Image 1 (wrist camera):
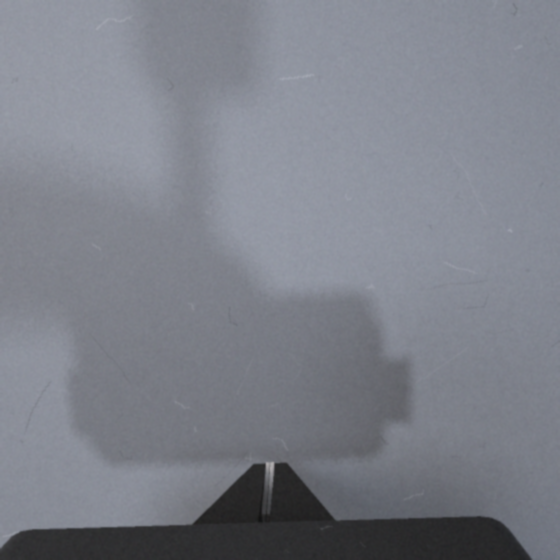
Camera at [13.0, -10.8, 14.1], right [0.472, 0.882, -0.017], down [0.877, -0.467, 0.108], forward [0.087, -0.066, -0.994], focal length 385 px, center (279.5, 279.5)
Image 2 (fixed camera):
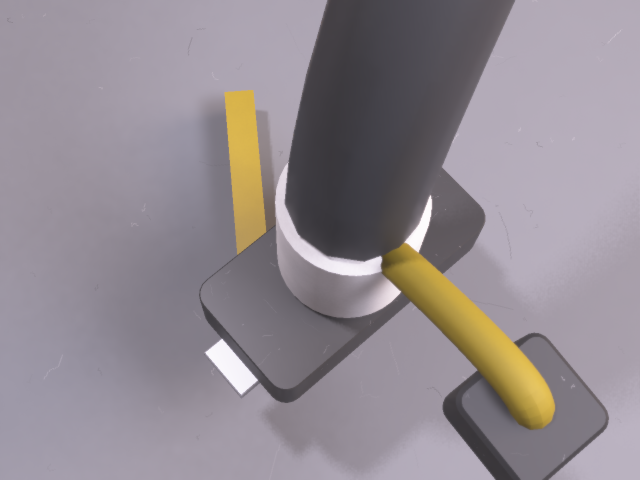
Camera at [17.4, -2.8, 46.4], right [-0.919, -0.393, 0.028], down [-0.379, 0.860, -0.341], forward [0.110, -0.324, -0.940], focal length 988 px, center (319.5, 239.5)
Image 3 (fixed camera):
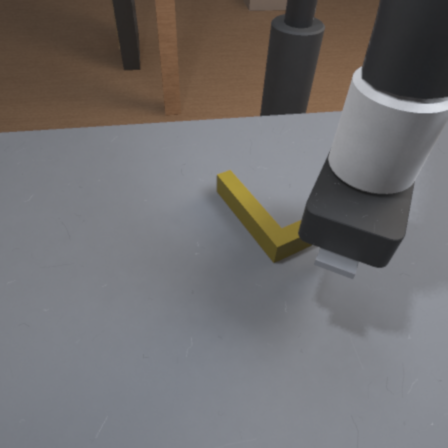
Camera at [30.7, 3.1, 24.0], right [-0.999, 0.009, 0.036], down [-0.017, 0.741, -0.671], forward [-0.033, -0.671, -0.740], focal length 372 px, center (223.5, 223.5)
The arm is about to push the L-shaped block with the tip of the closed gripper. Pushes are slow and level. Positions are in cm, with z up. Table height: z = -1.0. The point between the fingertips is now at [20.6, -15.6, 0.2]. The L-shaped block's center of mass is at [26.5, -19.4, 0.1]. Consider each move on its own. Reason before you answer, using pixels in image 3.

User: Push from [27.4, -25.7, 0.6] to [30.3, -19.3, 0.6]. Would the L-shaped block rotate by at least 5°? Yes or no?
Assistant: Center of mass: [259, 218]
Path: [246, 167] to [216, 213]
Looking along the push, its line passes 3.5 cm right of the center of mass.
Pushing on the right turns it counterclockwise.
Answer: Yes

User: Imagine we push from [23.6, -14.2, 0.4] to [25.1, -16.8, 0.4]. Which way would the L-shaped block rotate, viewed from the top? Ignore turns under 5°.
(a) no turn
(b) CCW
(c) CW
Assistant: Center of mass: [259, 218]
Path: [301, 264] to [279, 238]
The line of the push goes through the center of mass.
That leaves almost no lever to turn it.
Answer: a

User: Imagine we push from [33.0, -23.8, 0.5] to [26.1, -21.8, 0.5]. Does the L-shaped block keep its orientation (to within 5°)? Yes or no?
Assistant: Center of mass: [259, 218]
Path: [188, 179] to [263, 195]
Looking along the push, its line passes 2.5 cm left of the center of mass.
Pushing on the left turns it clockwise.
Answer: No

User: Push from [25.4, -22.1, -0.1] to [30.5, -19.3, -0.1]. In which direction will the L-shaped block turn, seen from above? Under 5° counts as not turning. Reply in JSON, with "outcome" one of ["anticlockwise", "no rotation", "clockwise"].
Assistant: Center of mass: [259, 218]
Path: [269, 198] to [214, 219]
Looking along the push, its line passes 1.9 cm right of the center of mass.
Pushing on the right turns it counterclockwise.
Answer: {"outcome": "anticlockwise"}
